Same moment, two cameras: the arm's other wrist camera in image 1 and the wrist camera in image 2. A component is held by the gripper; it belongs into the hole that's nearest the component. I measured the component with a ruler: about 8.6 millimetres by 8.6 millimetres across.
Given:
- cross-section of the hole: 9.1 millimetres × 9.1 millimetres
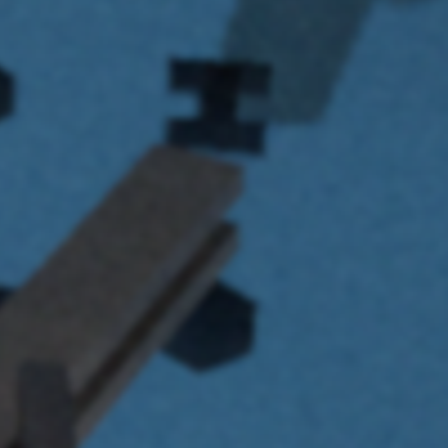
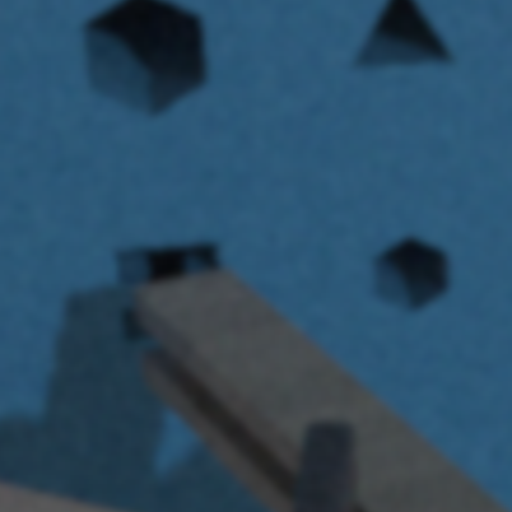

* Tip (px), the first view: [196, 196]
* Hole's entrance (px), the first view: [218, 107]
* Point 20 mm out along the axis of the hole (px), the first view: [206, 212]
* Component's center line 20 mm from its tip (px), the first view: [98, 309]
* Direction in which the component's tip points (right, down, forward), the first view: [0.48, -0.54, 0.69]
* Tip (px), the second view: [185, 324]
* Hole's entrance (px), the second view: [169, 295]
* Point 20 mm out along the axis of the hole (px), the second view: [179, 401]
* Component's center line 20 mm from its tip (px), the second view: [281, 414]
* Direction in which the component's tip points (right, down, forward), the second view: [-0.48, -0.42, 0.77]
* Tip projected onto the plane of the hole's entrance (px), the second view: [179, 264]
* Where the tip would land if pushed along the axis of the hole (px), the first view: [203, 136]
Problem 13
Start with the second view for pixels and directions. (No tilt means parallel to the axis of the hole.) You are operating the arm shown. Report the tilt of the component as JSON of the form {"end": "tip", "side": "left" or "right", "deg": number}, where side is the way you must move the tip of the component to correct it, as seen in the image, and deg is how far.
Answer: {"end": "tip", "side": "right", "deg": 20}
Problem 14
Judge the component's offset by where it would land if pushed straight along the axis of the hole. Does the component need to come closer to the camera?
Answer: No.
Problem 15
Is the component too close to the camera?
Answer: Yes.
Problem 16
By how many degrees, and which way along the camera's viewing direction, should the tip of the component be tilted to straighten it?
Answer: 3° toward the camera
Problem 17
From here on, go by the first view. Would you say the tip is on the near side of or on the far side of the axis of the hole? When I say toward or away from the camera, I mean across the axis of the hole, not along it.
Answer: Far side
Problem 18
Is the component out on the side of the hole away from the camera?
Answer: Yes
